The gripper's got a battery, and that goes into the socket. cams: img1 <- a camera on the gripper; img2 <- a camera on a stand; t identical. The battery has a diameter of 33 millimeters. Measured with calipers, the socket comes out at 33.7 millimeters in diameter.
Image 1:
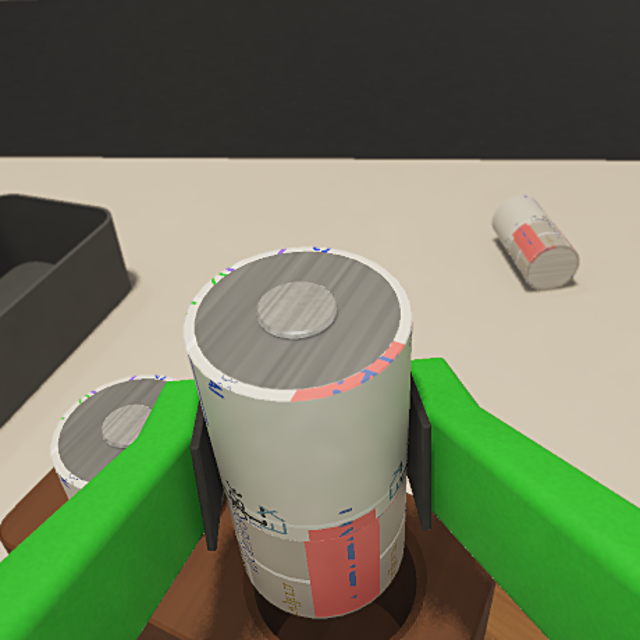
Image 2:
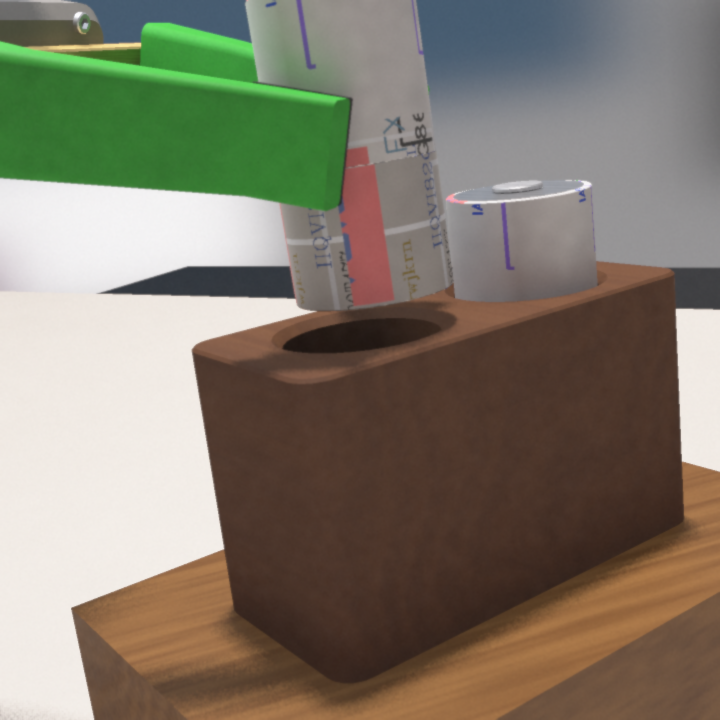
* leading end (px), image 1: (322, 537)
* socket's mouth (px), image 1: (334, 571)
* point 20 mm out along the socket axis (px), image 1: (330, 512)
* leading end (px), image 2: (375, 293)
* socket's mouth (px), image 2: (360, 328)
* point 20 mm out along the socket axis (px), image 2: (349, 234)
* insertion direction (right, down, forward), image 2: [0.12, 0.96, 0.26]
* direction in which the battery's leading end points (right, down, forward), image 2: [0.15, 0.96, 0.22]
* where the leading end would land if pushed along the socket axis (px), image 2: (378, 326)
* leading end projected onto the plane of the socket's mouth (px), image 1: (324, 556)
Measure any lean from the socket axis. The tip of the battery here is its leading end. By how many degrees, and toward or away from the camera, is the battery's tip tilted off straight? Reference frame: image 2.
2 degrees, toward the camera.
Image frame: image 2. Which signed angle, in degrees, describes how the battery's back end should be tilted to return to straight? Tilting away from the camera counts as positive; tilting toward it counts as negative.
-2°
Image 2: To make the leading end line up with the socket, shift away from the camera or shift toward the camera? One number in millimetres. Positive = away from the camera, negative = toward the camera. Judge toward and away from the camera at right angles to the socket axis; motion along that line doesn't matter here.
-0.3
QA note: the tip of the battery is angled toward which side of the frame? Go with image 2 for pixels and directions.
Right
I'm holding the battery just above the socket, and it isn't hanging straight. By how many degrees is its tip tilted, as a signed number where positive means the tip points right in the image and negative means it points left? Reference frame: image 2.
2°
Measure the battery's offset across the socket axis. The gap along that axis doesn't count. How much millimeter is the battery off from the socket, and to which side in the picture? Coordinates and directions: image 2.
3.9 mm to the right
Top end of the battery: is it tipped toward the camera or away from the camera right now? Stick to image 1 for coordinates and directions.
toward
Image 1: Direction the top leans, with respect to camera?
Toward the camera.
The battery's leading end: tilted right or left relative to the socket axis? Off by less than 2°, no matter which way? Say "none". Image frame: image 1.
none
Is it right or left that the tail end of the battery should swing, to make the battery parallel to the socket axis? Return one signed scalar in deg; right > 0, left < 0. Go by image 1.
1
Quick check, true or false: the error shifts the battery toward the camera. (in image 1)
False
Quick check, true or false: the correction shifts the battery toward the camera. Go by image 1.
True
